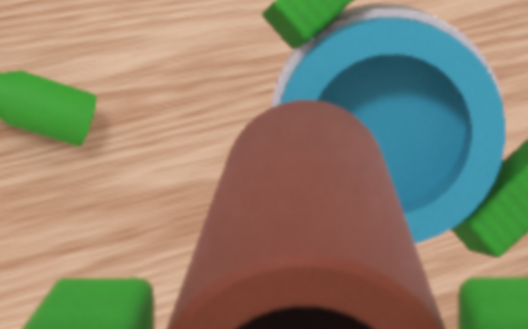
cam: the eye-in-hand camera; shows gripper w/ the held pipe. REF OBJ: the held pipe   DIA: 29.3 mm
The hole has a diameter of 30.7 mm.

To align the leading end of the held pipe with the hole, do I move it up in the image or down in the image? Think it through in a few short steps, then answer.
Tip at (304, 180), hole at (389, 135)
Gap along the axis ≈ 14.6 mm
Pushed straight in, it lands at (304, 168)
Its miss has a component of 34.3 px down in the image
Scale that way ≈ 5.24 px/mm
Offset = 34.3 / 5.24 = 6.5 mm
Answer: up

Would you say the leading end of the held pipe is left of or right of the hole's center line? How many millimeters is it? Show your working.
Tip at (304, 180), hole at (389, 135)
Gap along the axis ≈ 14.6 mm
Pushed straight in, it lands at (304, 168)
Its miss has a component of 83.8 px left
Scale that way ≈ 5.31 px/mm
Offset = 83.8 / 5.31 = 15.8 mm
Answer: left, 15.8 mm
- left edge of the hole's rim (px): (308, 134)
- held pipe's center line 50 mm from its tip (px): (304, 234)
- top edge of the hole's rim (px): (392, 53)
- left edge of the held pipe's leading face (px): (224, 179)
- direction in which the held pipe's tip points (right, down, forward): [0.10, -0.25, 0.96]
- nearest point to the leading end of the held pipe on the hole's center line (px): (394, 146)
